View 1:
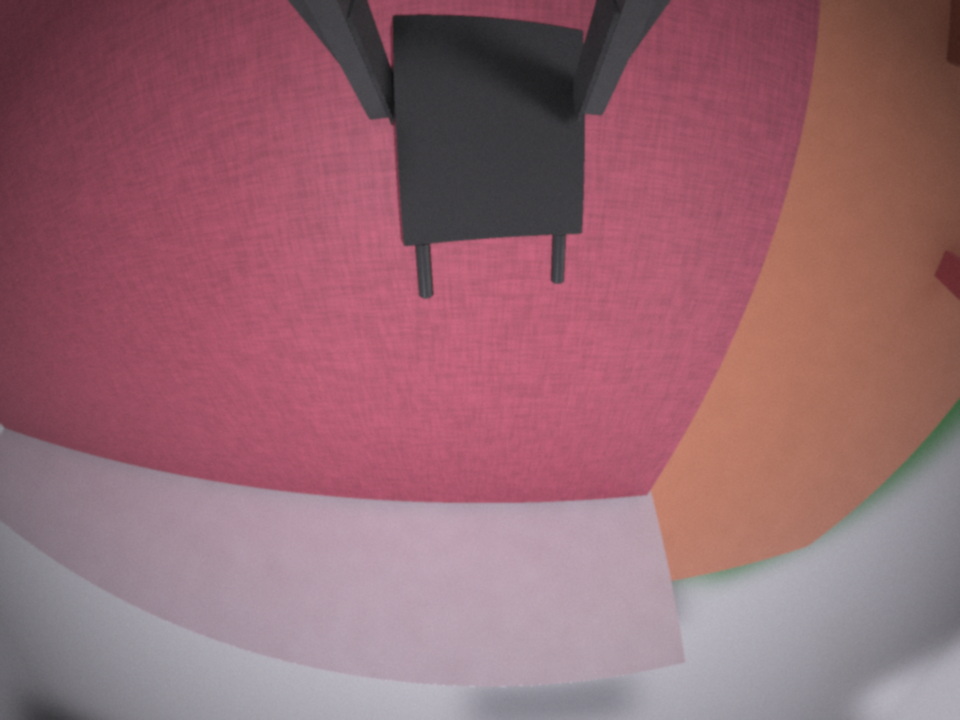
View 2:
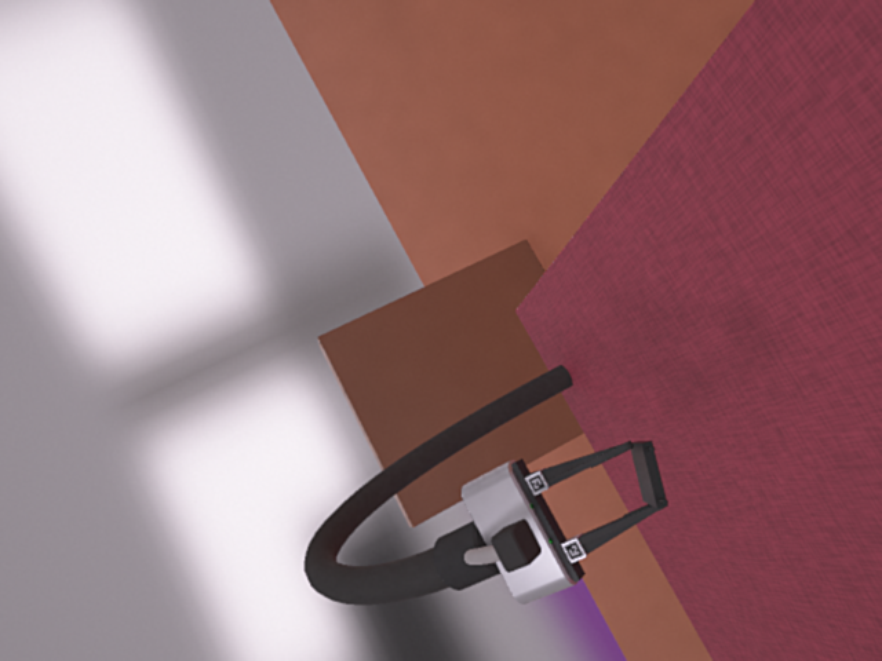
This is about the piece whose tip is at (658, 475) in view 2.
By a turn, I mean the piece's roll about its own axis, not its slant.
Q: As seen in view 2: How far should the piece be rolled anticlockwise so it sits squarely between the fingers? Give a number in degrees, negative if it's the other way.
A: 17

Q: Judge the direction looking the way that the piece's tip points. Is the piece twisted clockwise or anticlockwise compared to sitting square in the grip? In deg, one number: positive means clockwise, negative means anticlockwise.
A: -17

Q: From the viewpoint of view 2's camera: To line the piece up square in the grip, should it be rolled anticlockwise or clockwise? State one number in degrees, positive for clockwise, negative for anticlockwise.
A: -17

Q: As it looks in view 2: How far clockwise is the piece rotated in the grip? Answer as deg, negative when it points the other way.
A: 17
